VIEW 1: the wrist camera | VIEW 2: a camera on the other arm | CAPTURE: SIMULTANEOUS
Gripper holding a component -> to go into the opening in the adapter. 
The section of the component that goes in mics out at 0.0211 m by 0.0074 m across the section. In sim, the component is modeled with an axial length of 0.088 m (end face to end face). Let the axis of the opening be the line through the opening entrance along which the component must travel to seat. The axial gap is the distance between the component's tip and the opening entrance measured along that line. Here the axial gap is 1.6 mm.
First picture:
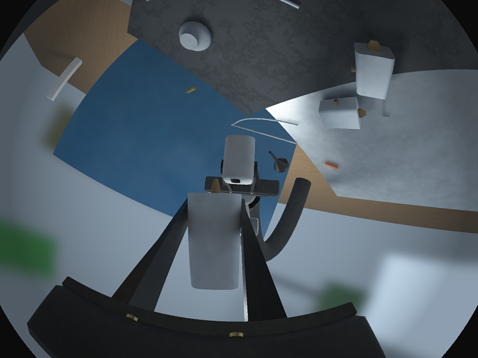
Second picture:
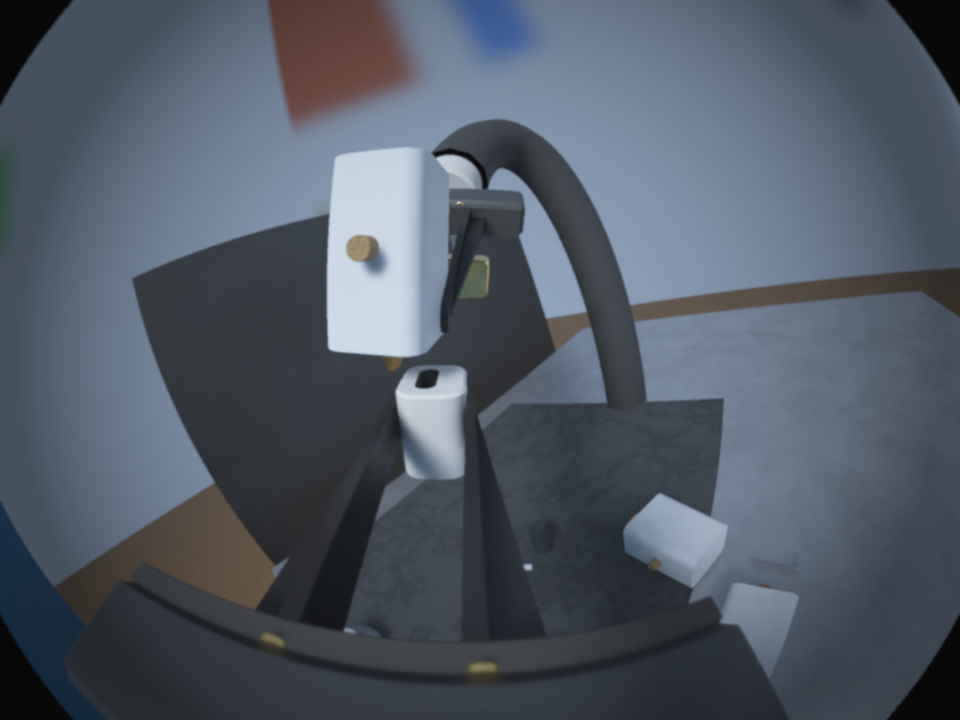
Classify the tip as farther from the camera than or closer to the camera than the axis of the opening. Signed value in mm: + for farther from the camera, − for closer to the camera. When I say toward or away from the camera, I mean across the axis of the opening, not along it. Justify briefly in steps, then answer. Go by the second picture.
The second picture: tip at [394, 367], opening at [427, 378]
The first picture: tip at [216, 179], opening at [235, 181]
Let g be the gap along the axis, d the offset away from the second picture's camera, and s the offset to the right in the second picture
s ≈ -13.9 mm
In the second picture it looks 5.9 mm out along the axis: 0.93 g + 0.36 d + 0.02 s = 5.9
In the first picture it looks 0.0 mm out along the axis: 0.98 g - 0.17 d - 0.05 s = 0.0
Solving: g = 1.6 mm, d = 13.1 mm
=> 13.1

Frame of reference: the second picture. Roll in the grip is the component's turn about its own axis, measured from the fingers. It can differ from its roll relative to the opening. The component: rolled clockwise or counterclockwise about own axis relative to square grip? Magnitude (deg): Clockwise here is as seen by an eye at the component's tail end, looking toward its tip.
4 degrees clockwise

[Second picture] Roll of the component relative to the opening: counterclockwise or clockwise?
clockwise

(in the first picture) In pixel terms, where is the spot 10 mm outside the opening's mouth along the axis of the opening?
[234, 191]

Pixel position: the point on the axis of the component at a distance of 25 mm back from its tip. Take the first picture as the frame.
[215, 208]

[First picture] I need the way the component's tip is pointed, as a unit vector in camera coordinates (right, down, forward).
[0.00, -0.98, 0.19]

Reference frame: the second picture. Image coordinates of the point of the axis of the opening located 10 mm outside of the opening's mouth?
[425, 355]

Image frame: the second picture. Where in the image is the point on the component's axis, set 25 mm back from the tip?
[393, 312]

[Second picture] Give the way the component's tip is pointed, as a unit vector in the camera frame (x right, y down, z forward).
[-0.05, 0.95, 0.31]

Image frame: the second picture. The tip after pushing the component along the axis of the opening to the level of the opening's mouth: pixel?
[394, 370]

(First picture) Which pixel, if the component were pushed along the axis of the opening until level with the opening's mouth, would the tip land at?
[216, 178]

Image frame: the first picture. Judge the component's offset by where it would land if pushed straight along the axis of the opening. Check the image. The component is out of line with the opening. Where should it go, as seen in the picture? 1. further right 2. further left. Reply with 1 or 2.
1

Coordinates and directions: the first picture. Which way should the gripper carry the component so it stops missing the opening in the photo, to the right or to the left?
It should carry it to the right.
